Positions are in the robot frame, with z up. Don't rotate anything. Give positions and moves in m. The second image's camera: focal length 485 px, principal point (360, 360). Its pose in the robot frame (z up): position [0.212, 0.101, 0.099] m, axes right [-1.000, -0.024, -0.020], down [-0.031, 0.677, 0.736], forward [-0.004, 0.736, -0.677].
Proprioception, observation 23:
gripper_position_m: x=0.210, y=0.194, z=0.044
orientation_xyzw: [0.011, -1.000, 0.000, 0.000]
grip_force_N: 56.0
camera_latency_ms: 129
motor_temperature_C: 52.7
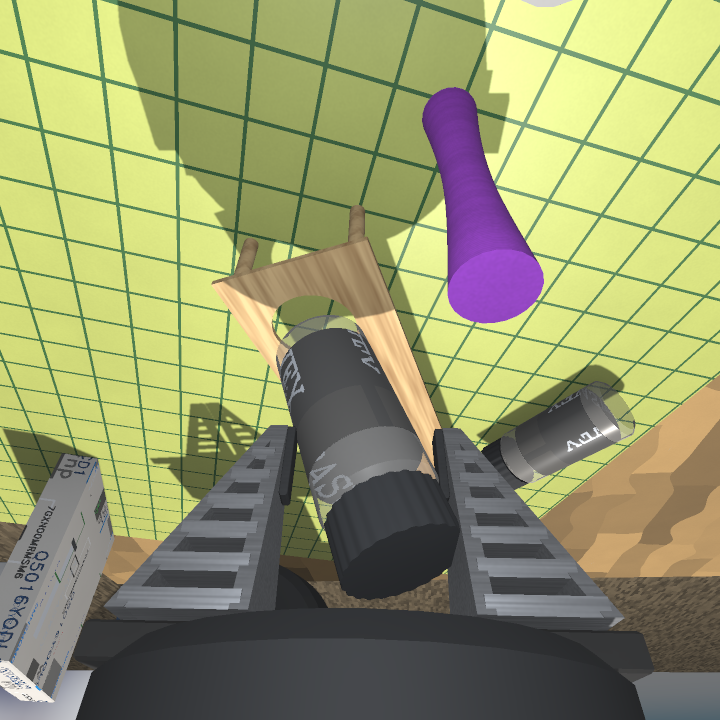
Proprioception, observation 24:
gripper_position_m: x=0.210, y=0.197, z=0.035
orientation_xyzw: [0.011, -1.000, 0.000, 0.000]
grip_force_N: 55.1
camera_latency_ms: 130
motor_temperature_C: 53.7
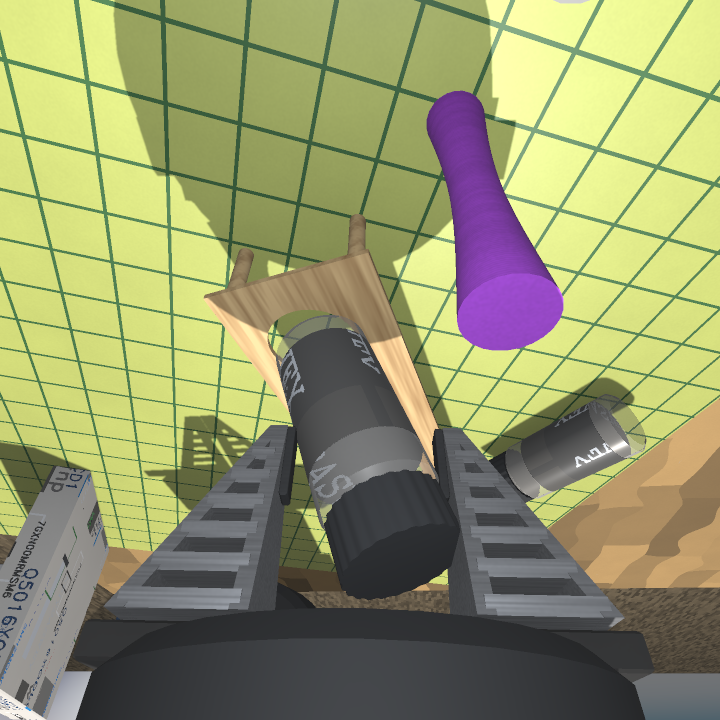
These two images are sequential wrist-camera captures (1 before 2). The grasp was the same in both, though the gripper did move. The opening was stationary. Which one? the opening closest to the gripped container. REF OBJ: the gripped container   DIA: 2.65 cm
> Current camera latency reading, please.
130 ms
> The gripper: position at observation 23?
x=0.210, y=0.194, z=0.044
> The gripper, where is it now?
x=0.210, y=0.197, z=0.035
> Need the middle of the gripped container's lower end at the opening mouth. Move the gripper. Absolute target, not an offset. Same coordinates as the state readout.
x=0.213, y=0.204, z=0.026
